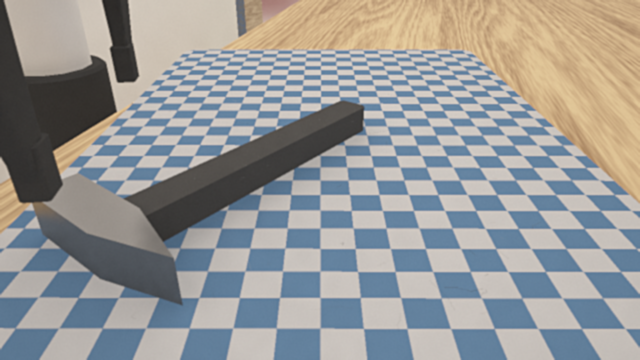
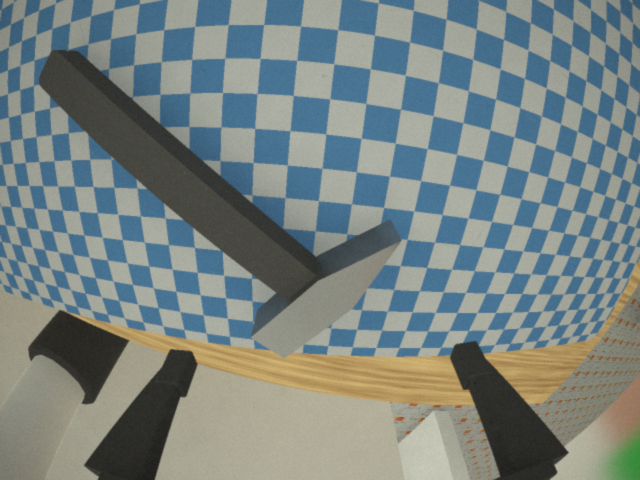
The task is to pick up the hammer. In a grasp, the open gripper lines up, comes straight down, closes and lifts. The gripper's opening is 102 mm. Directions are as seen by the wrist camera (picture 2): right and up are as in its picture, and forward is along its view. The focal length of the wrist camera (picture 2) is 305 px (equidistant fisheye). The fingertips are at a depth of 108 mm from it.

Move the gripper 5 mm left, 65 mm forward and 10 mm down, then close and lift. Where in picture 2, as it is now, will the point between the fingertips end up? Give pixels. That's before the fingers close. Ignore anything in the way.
(313, 335)

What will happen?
It slips out as the fingers close.

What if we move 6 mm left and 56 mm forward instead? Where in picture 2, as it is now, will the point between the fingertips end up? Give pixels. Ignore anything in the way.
(311, 322)

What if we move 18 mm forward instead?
(323, 345)

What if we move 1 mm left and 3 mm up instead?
(321, 353)

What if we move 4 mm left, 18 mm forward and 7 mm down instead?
(313, 359)
